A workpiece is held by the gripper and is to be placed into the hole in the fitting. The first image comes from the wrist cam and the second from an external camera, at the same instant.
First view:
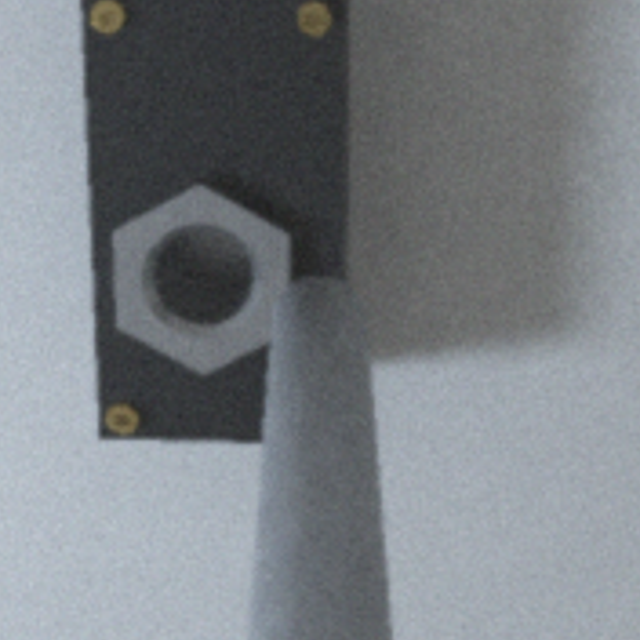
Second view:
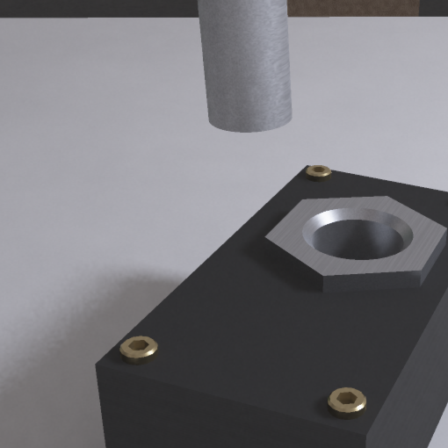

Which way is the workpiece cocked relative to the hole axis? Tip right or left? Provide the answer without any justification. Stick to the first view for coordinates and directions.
Left

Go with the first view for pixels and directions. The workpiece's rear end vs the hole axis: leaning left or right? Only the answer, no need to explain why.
Right

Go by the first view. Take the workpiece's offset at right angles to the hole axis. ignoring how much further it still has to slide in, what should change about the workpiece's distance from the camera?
make it farther

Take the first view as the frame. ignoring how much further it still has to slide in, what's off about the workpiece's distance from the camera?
it's too close

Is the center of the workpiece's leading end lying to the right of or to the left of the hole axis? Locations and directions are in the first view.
Right

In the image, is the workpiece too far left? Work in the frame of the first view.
No

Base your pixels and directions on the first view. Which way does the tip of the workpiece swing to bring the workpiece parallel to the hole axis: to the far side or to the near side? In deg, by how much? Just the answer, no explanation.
Near side, 1°

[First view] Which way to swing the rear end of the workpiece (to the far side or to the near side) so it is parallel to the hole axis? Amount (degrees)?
Far side, 1°
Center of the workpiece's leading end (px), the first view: (320, 320)
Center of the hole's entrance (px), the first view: (202, 281)
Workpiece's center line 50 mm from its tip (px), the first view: (320, 439)
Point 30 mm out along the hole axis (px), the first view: (182, 339)
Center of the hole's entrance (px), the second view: (358, 232)
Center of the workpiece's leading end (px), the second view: (250, 117)
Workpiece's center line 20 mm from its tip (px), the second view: (244, 23)
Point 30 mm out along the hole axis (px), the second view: (363, 101)
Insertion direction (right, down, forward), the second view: [-0.06, 0.87, 0.50]
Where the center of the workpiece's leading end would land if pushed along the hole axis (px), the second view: (252, 213)
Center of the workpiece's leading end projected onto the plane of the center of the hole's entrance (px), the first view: (325, 277)

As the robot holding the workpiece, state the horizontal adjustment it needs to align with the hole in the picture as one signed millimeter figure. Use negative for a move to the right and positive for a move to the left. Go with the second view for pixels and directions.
-23 mm

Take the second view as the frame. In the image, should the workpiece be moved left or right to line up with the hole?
Right
